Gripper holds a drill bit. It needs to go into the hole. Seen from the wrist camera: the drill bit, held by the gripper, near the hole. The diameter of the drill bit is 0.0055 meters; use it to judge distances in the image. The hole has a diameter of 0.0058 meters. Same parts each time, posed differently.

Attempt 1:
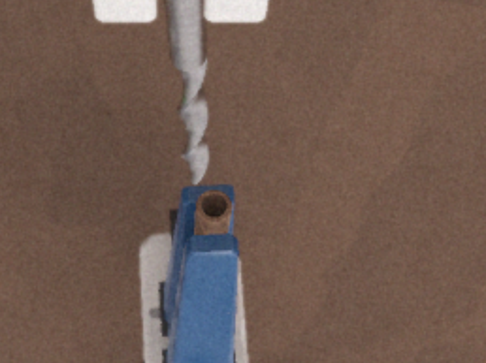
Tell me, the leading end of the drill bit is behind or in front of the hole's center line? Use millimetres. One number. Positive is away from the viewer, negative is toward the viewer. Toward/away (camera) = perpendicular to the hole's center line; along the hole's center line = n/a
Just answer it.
-1.5

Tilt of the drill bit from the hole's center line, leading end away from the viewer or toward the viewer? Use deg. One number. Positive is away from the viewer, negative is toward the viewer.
4.1

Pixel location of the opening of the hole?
(214, 205)

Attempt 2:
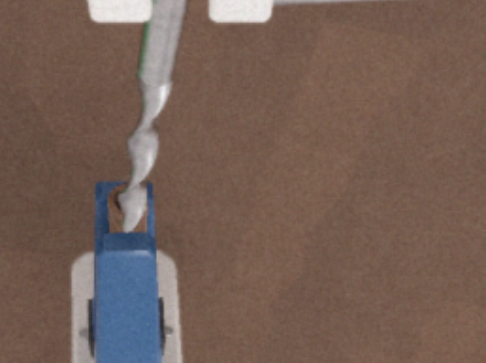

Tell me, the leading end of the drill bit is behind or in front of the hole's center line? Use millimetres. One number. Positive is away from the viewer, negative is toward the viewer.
-7.2

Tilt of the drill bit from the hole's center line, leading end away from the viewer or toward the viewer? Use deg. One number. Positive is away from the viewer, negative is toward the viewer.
-6.0

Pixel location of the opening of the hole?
(127, 199)

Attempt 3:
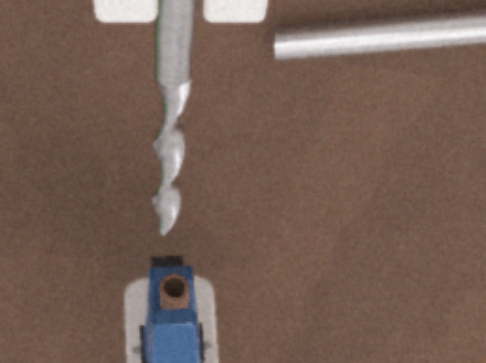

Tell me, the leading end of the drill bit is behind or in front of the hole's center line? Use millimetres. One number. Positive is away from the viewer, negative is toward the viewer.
-5.7

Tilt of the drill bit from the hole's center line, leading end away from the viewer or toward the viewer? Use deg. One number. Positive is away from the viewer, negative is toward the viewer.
-9.8

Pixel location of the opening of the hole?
(174, 287)

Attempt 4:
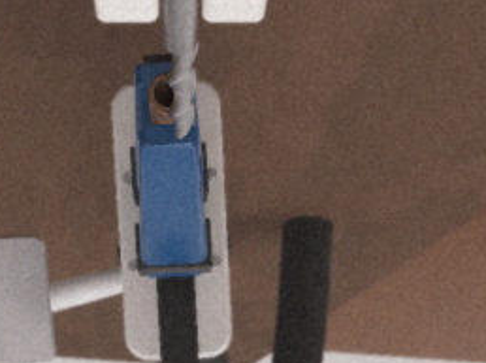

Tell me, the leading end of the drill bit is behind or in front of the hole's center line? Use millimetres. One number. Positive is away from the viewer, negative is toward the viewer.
-7.2

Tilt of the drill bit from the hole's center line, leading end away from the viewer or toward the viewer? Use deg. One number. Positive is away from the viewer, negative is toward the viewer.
0.0

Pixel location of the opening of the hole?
(168, 92)
